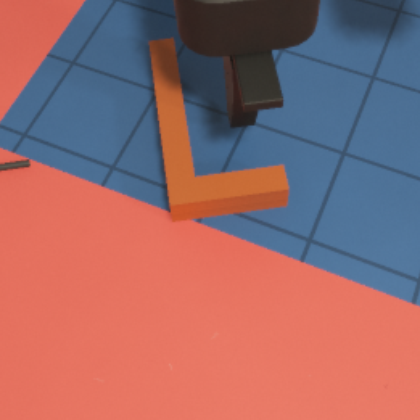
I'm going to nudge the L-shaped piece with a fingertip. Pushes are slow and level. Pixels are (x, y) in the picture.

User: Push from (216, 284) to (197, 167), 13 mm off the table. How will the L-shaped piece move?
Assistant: It slides along with almost no turn.
